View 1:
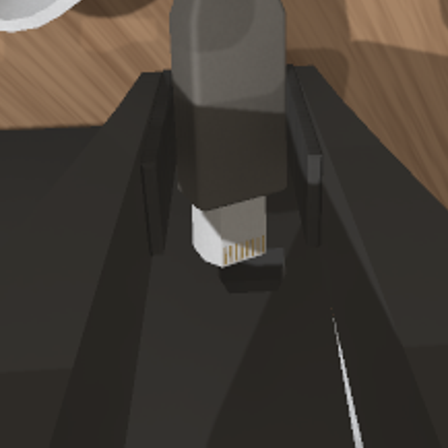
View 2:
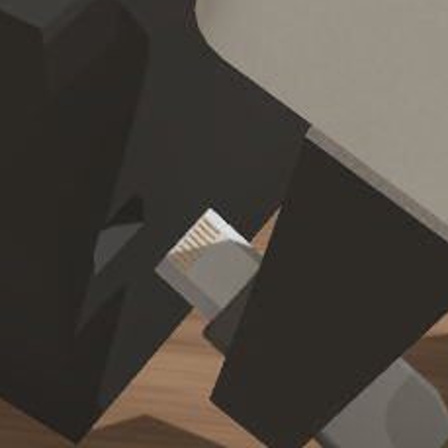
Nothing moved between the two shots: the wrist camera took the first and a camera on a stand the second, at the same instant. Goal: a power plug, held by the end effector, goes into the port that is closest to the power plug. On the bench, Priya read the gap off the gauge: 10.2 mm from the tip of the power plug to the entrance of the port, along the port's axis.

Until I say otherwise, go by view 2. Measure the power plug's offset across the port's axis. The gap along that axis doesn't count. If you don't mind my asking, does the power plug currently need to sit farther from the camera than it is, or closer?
closer
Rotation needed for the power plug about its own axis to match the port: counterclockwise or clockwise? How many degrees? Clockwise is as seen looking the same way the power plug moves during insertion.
clockwise, 25.2°
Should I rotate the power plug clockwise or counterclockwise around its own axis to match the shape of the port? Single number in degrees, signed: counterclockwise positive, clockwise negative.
-25.2
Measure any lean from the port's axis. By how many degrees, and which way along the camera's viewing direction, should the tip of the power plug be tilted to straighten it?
21.4° away from the camera
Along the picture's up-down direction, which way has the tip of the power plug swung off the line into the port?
Upward
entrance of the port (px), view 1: (252, 270)
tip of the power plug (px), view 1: (234, 249)
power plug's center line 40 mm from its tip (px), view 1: (228, 44)
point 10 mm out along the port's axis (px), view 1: (251, 242)
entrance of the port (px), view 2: (119, 229)
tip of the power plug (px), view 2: (182, 237)
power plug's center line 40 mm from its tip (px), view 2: (368, 409)
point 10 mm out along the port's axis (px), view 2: (169, 256)
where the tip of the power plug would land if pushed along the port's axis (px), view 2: (131, 210)
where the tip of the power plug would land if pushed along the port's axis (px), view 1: (235, 277)
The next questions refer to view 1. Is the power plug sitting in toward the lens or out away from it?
in
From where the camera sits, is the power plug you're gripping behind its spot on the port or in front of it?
In front
